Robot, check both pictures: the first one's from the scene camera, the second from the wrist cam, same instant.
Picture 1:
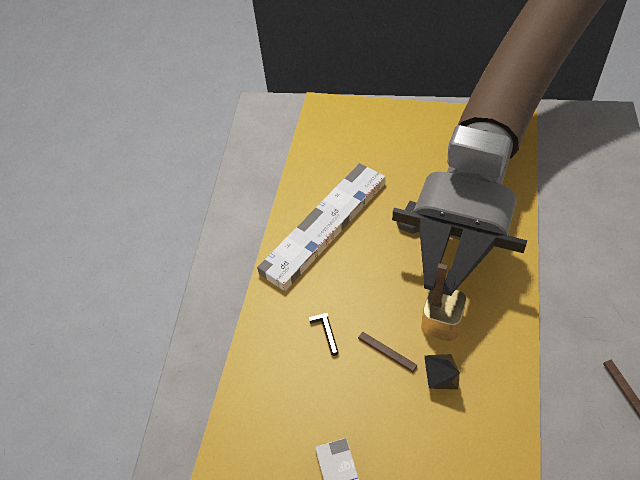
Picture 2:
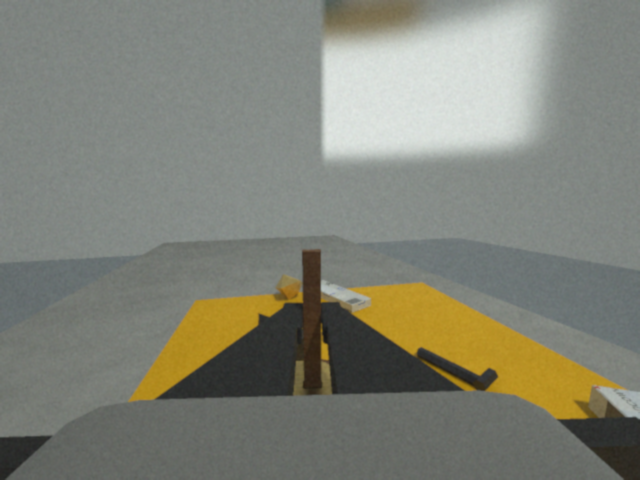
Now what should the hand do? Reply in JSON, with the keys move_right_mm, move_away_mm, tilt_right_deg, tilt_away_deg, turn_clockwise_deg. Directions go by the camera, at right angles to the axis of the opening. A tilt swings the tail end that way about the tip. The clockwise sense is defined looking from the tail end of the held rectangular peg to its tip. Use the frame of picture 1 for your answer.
{"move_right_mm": 0.1, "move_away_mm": 0.1, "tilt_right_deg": 0, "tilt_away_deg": 0, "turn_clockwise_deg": 0}

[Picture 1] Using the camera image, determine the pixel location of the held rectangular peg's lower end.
[437, 303]

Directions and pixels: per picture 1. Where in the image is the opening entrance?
[437, 303]

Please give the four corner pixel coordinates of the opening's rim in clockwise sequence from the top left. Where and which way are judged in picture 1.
[433, 299], [442, 302], [440, 307], [431, 304]

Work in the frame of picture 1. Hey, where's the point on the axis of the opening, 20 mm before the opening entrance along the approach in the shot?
[438, 292]

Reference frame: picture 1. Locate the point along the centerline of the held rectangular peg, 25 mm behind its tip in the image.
[439, 289]

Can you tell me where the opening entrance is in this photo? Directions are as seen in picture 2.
[312, 384]

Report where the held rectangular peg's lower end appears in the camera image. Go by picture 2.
[312, 383]

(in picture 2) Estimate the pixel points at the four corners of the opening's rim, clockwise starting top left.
[302, 380], [322, 379], [322, 388], [302, 388]

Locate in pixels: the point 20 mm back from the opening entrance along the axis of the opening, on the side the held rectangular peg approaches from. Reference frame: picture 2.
[312, 344]

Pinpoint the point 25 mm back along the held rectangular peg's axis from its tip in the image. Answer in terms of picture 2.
[312, 333]

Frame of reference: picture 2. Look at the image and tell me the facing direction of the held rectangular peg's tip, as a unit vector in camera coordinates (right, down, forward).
[0.00, 0.99, 0.16]

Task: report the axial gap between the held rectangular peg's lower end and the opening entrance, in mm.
0.1

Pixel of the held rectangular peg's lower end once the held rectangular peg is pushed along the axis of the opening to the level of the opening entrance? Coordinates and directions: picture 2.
[312, 384]

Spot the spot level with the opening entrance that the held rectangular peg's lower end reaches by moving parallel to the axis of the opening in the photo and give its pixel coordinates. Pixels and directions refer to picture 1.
[437, 303]
